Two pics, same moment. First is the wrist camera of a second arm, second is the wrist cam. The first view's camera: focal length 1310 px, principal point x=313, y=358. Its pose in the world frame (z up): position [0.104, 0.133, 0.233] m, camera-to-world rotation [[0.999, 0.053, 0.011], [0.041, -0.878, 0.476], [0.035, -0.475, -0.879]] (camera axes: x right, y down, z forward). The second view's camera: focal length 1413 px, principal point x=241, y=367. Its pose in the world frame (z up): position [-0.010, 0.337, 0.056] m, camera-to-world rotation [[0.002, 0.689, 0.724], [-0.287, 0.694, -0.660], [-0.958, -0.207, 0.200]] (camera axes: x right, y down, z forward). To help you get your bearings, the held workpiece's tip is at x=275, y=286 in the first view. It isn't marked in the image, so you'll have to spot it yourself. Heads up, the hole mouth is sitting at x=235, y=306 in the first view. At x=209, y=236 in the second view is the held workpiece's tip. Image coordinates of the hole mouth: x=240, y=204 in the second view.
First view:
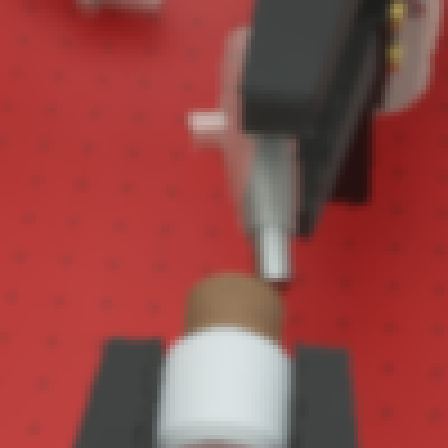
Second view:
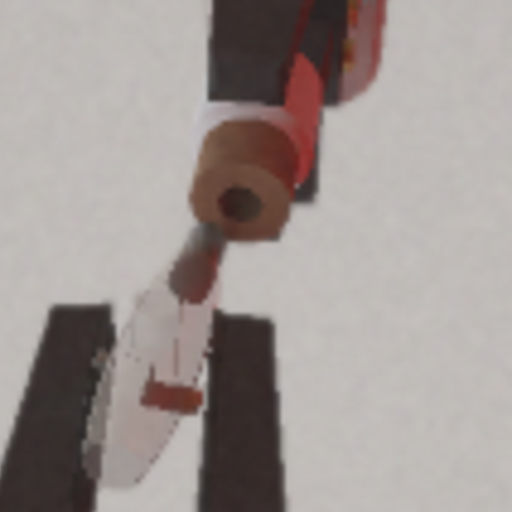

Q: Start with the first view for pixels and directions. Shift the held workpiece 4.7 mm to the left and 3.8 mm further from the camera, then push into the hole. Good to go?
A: No. Swing the held workpiece's tail end 9° to the right and 4° further from the camera, pivoting on its tip. Then make that move, and push it straight in.
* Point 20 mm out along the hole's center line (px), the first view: x=245, y=191
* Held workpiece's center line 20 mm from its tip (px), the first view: x=261, y=162
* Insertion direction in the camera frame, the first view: [-0.04, 0.79, -0.61]
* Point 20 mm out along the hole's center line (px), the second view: x=216, y=324
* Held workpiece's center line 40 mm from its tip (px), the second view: x=117, y=454
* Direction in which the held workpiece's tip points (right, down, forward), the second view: [0.21, -0.60, 0.77]
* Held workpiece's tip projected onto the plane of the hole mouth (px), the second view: x=210, y=233
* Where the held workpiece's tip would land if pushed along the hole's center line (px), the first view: x=274, y=289
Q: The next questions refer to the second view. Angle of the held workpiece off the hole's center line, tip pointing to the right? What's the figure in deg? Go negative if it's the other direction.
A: +6
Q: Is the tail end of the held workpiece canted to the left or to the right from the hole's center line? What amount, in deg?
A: Left, 6°
